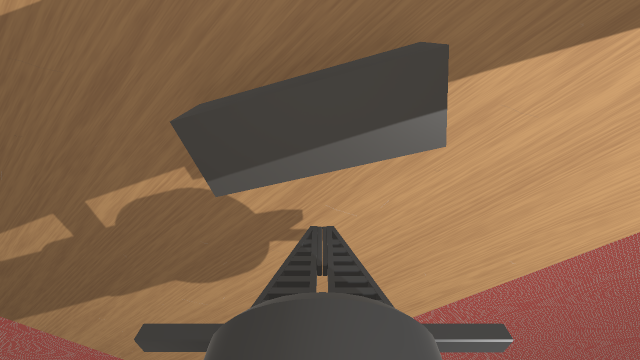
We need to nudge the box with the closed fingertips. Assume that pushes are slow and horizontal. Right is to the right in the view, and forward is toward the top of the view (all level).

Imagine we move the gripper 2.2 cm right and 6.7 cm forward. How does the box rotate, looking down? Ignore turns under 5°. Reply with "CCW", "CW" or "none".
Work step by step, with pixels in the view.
The push goes from (322, 231) to (378, 109).
In the view, it goes mostly up.
The center of mass is at (312, 123). Projected to the push's height, it's at (311, 130).
The push's line passes right of the center of mass.
Pushing up, right of the center of mass, turns it counterclockwise.
Answer: CCW

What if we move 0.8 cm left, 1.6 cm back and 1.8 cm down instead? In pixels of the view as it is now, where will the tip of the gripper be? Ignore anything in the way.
(310, 229)
